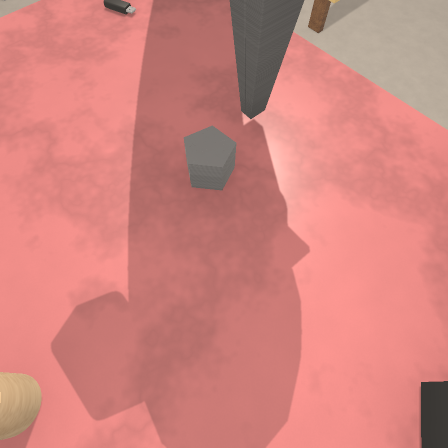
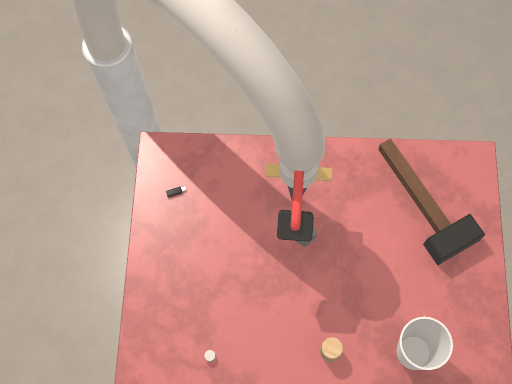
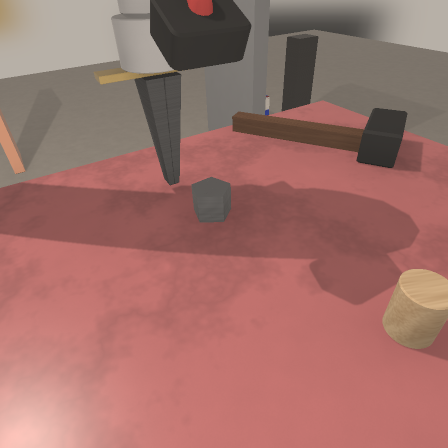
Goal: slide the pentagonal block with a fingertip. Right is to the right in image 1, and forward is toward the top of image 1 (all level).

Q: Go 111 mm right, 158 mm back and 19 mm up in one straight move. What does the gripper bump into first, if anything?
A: Nothing
